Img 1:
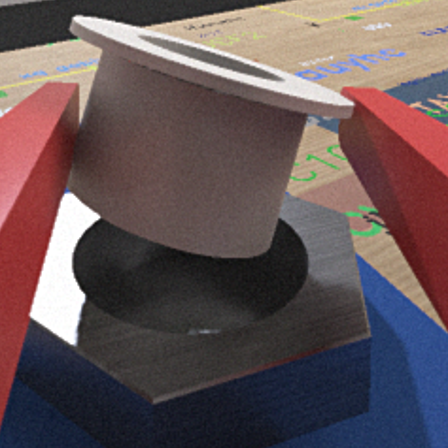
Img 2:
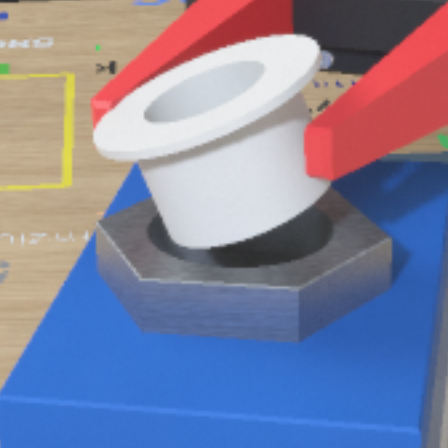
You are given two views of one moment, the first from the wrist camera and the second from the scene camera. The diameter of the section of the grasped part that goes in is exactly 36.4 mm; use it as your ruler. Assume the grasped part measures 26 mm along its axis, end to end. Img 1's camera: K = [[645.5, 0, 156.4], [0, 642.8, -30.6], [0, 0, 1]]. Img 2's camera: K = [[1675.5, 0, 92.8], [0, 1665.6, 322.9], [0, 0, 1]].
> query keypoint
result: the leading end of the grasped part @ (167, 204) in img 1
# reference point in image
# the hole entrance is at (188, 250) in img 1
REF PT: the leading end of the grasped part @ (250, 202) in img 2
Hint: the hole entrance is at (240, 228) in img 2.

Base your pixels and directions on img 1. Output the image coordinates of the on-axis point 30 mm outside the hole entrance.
(184, 81)

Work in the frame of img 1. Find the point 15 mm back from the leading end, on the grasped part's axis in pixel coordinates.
(192, 119)

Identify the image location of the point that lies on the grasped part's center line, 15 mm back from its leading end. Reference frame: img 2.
(224, 139)

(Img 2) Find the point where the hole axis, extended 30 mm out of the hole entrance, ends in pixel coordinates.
(239, 95)

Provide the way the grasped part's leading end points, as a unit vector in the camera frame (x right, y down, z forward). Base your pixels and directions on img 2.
[0.40, 0.83, 0.39]

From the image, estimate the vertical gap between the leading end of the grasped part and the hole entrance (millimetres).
8 mm

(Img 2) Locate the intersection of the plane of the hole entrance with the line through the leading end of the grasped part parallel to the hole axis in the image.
(250, 235)

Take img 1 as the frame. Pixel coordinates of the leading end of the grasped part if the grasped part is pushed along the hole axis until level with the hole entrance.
(168, 244)

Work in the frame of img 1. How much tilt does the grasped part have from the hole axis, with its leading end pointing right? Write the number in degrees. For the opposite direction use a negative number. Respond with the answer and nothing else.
-18

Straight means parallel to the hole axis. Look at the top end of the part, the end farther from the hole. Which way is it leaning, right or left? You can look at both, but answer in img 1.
Right

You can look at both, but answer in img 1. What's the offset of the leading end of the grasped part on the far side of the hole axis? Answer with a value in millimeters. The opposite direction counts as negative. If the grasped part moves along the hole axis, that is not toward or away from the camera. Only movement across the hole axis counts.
2

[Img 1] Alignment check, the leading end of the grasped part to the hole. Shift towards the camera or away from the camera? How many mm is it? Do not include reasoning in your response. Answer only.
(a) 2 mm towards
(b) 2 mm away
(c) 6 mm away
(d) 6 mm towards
a

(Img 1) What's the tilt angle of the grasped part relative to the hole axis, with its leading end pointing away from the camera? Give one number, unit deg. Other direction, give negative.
-11

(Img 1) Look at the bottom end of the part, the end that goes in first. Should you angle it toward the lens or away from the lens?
away

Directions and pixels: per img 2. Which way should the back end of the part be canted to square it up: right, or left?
It should be canted right.

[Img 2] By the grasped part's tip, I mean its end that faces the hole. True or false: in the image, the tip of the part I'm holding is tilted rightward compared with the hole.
True
